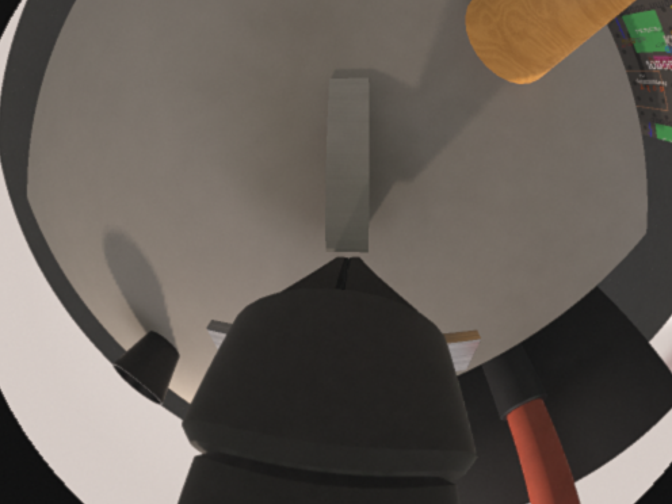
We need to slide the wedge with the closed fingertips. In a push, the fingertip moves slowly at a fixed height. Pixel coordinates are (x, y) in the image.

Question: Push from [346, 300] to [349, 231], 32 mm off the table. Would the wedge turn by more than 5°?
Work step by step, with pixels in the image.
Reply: In the image, it goes mostly up.
The center of mass is at [348, 179]. Projected to the push's height, it's at [346, 189].
The push's line passes through the center of mass.
Pushing up, through the center of mass, slides it with almost no turn.
Answer: No
